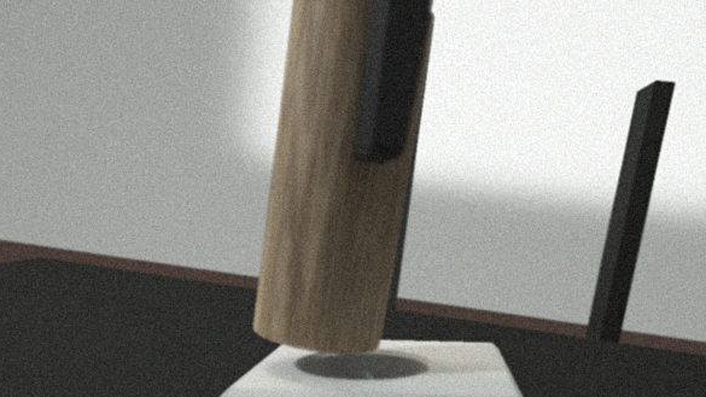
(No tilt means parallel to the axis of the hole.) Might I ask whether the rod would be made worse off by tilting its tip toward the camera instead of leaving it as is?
No
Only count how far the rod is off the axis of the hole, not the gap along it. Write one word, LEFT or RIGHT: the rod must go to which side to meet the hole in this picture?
RIGHT
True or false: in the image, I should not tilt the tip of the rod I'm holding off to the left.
True
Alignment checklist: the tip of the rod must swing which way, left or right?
right
